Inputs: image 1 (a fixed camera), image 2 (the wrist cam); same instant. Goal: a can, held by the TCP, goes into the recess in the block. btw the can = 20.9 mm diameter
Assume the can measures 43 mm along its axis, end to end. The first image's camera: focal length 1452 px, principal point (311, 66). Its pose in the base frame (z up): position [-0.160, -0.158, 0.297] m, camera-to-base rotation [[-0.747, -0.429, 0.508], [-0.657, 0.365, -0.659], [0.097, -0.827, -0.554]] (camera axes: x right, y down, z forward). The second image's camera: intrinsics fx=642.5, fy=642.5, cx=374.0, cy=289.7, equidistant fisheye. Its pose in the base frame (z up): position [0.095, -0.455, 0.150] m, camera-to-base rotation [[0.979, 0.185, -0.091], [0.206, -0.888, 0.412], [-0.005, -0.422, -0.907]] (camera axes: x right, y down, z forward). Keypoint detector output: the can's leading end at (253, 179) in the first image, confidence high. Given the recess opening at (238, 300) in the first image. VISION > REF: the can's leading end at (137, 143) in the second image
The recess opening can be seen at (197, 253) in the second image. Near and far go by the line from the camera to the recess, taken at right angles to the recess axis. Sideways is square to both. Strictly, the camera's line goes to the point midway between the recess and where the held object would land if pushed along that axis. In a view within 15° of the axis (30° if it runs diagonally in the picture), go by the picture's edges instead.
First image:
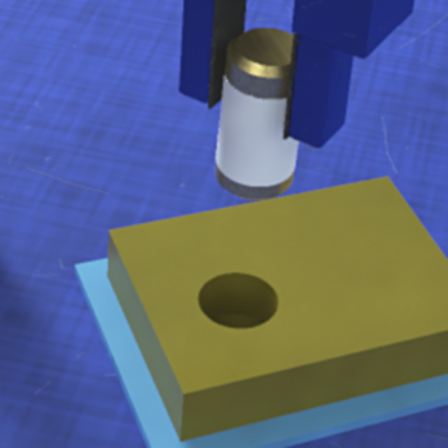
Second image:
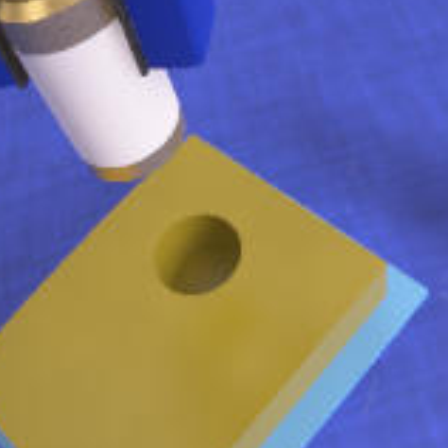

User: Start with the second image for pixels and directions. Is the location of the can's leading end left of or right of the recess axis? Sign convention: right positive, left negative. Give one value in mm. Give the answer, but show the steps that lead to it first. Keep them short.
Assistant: Leading end at (137, 143), recess at (197, 253)
Gap along the axis ≈ 44.3 mm
Pushed straight in, it lands at (192, 252)
Its miss has a component of 3.5 px left
Scale that way ≈ 3.99 px/mm
Offset = 3.5 / 3.99 = 0.9 mm
So: -0.9
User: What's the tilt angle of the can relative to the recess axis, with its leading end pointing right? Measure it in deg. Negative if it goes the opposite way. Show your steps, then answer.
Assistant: Leading end at (137, 143)
30 mm back along its center line: (79, 29)
If it were straight, that would be at (83, 30)
The difference has a component of 3.6 px left
At about 6.29 px/mm, that's 3.6 / 6.29 = 0.6 mm
Its tail end leans asin(0.6 / 30) = 1° that way, so its leading end points right
So: 1
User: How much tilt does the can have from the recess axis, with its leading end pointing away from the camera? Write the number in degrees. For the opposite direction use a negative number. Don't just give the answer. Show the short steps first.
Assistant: If it were straight, the can would be seen about 43° from end-on
It's seen about 45° from end-on
Its tail end leans 45 - 43 = 2° farther from the camera, so its leading end points closer to the camera
So: -2
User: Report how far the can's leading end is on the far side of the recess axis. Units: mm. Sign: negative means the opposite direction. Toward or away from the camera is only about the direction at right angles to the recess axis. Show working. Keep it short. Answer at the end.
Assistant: The second image: leading end at (137, 143), recess at (197, 253)
The first image: leading end at (253, 179), recess at (238, 300)
Let g be the gap along the axis, d the offset away from the second image's camera, and s the offset to the right in the second image
s ≈ -0.9 mm
In the second image it looks 24.4 mm out along the axis: 0.53 g + 0.85 d = 24.4
In the first image it looks 31.8 mm out along the axis: 0.73 g - 0.68 d - 0.04 s = 31.8
Solving: g = 44.4 mm, d = 1.0 mm
So: 1.0
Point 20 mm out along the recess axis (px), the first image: (243, 246)
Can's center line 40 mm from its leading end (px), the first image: (268, 57)
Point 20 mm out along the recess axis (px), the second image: (175, 211)
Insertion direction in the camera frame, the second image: [0.01, 0.42, 0.91]
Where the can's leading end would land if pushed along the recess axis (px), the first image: (241, 302)
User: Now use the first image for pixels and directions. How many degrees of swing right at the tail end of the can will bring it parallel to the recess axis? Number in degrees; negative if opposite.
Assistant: -1
